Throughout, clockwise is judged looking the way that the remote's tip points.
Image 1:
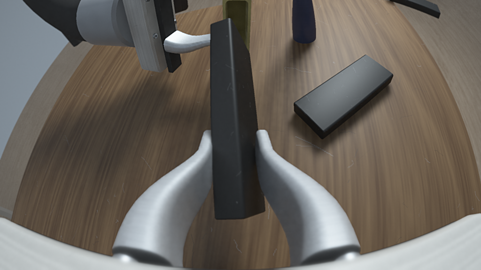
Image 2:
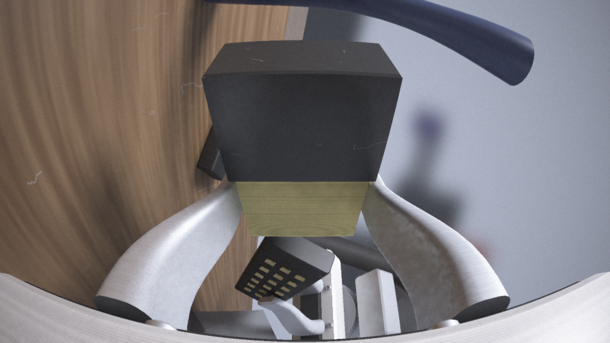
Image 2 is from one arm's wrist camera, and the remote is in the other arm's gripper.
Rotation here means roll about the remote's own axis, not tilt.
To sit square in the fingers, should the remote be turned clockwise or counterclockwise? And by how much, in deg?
20 degrees clockwise
